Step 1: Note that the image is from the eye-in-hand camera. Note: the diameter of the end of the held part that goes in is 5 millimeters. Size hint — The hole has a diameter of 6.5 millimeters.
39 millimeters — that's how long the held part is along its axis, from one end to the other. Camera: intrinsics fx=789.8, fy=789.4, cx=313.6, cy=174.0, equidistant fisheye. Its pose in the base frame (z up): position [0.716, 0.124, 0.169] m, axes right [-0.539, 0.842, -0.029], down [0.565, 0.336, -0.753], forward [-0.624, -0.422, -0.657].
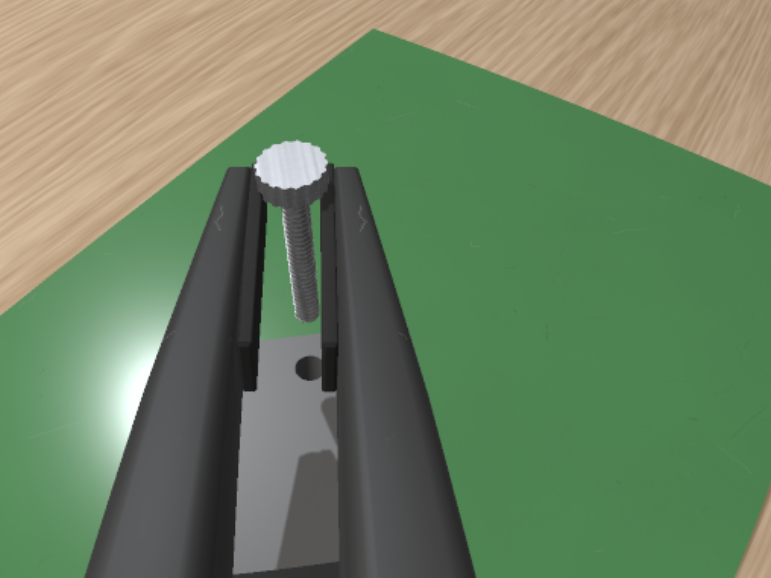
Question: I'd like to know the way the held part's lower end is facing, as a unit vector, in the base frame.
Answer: [-0.03, 0.02, -1.00]
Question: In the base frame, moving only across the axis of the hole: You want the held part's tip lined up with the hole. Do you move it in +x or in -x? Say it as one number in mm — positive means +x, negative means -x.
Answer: +1.0
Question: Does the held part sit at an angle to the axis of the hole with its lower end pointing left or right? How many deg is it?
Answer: right, 2°
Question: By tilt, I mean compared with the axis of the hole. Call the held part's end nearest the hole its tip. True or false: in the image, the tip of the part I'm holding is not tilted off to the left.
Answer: True
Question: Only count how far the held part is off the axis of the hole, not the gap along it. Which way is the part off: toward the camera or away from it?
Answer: Away from the camera, 1.2 mm.
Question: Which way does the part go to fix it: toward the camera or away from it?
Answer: Toward the camera, 1.2 mm.
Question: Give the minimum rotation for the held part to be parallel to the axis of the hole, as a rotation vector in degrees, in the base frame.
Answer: [-1, -2, 0]
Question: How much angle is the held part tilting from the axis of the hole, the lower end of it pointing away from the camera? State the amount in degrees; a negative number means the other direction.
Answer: +1
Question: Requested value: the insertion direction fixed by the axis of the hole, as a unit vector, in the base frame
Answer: [0.00, 0.00, -1.00]
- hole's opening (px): (310, 368)
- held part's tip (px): (307, 313)
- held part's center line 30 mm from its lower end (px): (295, 204)
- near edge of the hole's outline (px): (310, 380)
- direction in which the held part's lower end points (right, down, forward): [0.06, 0.74, 0.66]
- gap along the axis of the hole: 17.1 mm
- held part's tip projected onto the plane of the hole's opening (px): (310, 363)
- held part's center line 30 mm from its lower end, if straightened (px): (301, 202)
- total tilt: 2°
